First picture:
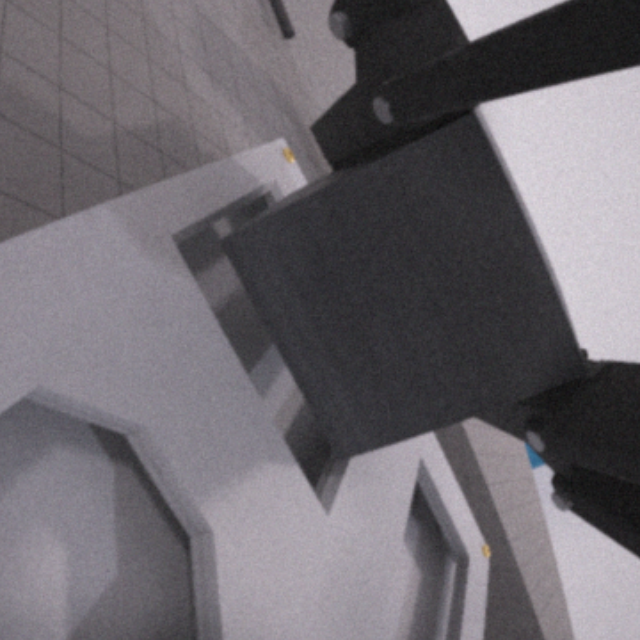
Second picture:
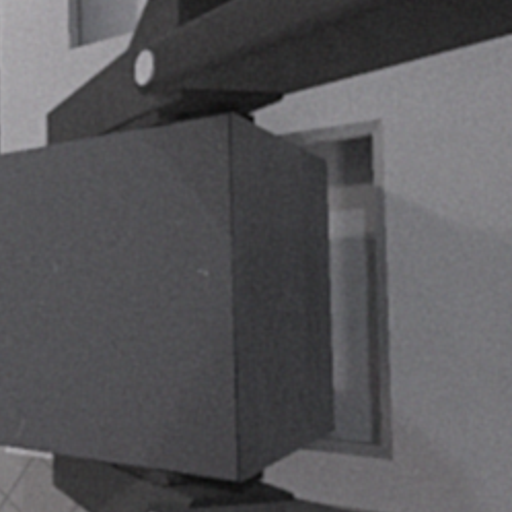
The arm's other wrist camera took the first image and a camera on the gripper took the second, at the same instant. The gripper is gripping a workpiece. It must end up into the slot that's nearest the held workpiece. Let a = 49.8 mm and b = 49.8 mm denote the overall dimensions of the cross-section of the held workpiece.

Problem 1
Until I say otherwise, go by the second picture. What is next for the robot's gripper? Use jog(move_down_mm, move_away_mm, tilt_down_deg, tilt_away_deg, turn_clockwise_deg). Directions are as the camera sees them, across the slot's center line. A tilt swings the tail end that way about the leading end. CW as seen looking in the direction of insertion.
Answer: jog(-1.0, -2.2, 0, 0, 0)

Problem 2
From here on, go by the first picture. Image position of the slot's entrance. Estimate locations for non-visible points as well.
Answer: [299, 324]

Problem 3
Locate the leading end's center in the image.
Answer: [313, 310]

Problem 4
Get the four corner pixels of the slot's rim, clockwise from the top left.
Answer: [181, 242], [276, 186], [375, 375], [326, 503]

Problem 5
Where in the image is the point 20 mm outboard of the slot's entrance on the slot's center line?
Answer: [378, 290]

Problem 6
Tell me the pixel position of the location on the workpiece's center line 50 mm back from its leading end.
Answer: [522, 218]

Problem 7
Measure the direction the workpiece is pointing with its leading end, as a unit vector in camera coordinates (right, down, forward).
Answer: [-0.81, 0.40, 0.43]

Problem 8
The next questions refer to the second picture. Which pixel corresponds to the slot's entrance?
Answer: [213, 291]

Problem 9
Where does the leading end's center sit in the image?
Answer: [195, 296]

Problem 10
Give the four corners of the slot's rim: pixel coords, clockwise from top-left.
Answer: [86, 172], [370, 131], [379, 447], [91, 416]

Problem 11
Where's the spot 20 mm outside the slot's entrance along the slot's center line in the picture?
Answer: [173, 292]

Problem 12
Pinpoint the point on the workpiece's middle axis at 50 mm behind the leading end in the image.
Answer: [74, 298]

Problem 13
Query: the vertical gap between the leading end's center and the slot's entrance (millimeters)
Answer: 4 mm

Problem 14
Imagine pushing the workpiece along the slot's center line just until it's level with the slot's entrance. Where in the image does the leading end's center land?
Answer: [202, 296]

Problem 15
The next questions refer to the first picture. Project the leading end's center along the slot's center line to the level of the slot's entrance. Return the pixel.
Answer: [299, 316]

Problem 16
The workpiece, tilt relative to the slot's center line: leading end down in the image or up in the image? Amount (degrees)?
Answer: 0 degrees
